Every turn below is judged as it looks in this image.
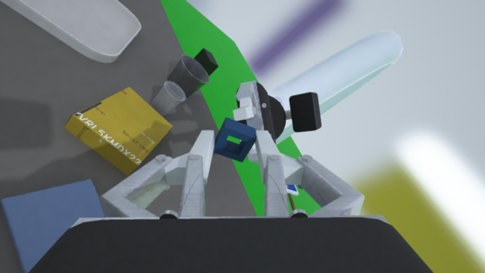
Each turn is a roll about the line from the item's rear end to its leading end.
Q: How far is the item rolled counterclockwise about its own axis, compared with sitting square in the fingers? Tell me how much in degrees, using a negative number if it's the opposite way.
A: -23
